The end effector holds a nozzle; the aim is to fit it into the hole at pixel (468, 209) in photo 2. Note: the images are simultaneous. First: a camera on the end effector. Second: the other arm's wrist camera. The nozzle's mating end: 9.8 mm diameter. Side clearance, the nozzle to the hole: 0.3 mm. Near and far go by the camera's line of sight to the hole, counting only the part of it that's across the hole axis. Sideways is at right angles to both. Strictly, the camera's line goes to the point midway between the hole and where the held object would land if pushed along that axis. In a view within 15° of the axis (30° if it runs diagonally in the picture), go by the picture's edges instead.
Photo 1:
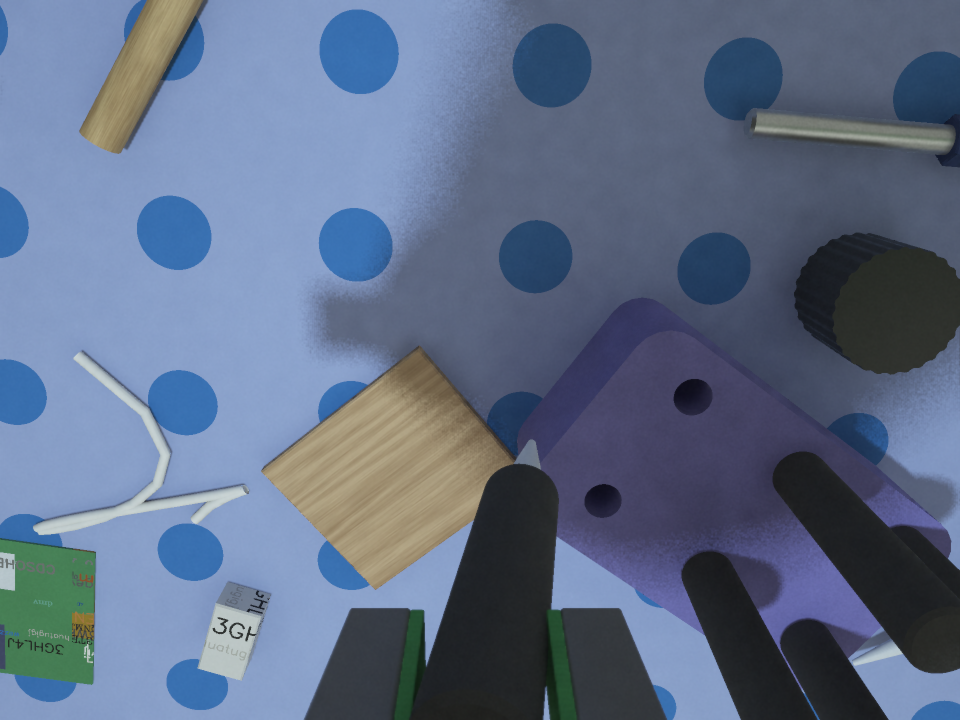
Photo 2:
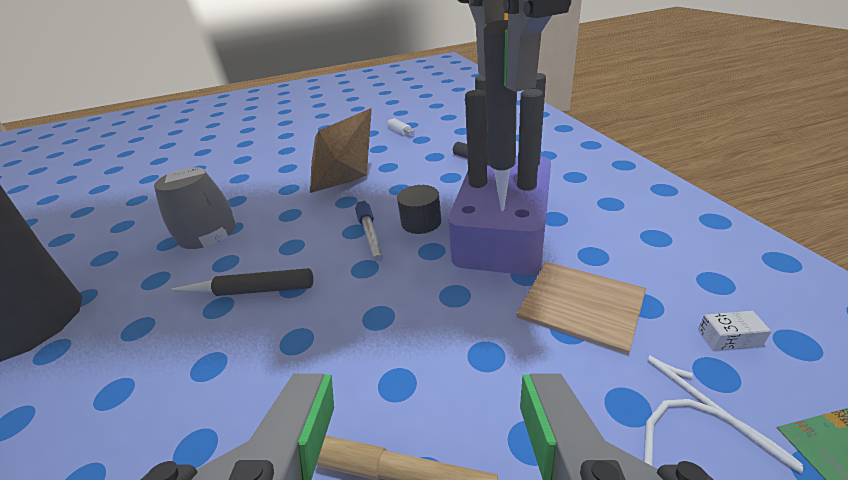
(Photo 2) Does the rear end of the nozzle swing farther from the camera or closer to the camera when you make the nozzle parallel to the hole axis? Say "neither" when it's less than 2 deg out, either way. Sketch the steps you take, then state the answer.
If it were straight, the nozzle would be seen about 57° from end-on
It's seen about 49° from end-on
Its rear end leans 57 - 49 = 8° closer to the camera, so its tip points farther from the camera
=> Farther
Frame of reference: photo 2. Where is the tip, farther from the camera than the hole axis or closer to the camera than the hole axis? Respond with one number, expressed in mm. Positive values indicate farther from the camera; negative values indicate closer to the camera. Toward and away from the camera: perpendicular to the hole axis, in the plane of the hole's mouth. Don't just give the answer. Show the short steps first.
Photo 2: tip at x=502, y=209, hole at x=468, y=209
Photo 1: tip at x=531, y=443, hole at x=693, y=397
Let g be the gap along the axis, d the offset away from photo 2's camera, and s the offset to the right in photo 2
s ≈ 22.1 mm
In photo 2 it looks -1.2 mm out along the axis: 0.84 g + 0.54 d - 0.02 s = -1.2
In photo 1 it looks -12.4 mm out along the axis: 0.42 g + 0.82 d + 0.4 s = -12.4
Solving: g = 23.5 mm, d = -37.9 mm
=> -37.9
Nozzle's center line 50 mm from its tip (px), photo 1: x=514, y=533
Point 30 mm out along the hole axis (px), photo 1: x=726, y=442
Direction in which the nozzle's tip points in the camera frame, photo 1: [0.12, -0.21, 0.97]
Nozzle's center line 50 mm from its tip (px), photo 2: x=501, y=137
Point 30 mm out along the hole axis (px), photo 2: x=466, y=172
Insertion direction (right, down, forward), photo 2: [0.10, 0.80, 0.59]
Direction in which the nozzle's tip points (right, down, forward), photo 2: [0.14, 0.70, 0.70]
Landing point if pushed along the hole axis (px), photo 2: x=502, y=240
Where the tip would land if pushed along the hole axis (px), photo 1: x=526, y=407
